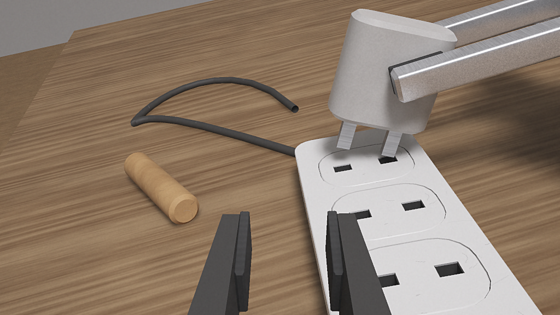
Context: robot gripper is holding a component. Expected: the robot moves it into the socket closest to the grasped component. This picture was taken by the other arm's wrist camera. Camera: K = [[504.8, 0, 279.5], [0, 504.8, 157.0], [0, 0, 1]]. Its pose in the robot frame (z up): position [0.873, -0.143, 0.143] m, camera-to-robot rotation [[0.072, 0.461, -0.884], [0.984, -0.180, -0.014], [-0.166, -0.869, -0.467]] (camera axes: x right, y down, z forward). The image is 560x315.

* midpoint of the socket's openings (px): (365,163)
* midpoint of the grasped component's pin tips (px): (364,151)
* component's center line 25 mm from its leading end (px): (379,103)
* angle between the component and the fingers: 60°
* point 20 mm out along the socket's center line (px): (361,126)
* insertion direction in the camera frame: [0.17, 0.87, 0.47]
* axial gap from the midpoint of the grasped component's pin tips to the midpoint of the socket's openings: 6.0 mm
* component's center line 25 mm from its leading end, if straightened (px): (359,103)
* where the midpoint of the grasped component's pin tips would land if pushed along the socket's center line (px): (365,162)
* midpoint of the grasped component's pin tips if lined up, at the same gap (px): (364,152)
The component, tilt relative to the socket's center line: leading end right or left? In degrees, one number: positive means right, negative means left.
-21
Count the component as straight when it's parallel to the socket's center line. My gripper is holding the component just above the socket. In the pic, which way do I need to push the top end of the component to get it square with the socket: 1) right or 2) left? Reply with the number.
2
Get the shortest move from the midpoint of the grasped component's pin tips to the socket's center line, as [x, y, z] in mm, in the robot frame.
[1.4, -0.6, 0.0]
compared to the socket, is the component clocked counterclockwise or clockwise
clockwise
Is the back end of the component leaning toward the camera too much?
No
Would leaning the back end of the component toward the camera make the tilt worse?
No
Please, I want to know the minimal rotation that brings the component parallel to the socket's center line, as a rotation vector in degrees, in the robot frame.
[21, -1, 0]
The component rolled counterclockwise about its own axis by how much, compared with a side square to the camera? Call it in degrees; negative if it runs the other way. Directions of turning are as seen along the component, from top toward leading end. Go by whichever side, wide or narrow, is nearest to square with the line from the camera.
16
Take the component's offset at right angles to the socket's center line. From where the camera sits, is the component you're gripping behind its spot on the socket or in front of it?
Behind
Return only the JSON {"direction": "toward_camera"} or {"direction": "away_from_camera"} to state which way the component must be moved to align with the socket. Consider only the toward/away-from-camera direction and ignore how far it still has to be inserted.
{"direction": "toward_camera"}
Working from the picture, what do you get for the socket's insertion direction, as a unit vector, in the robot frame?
[0.00, 0.00, -1.00]
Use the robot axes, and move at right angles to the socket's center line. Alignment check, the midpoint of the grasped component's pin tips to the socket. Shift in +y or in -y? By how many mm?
0.6 mm -y
